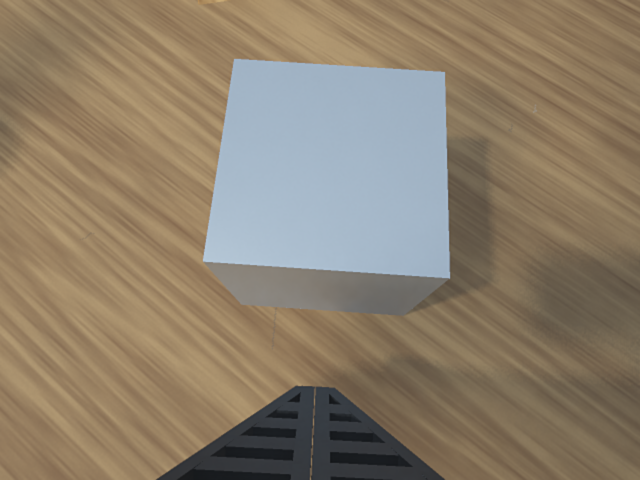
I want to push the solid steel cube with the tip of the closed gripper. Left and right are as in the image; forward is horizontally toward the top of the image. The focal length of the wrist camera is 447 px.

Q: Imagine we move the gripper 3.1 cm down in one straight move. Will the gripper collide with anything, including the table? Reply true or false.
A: false
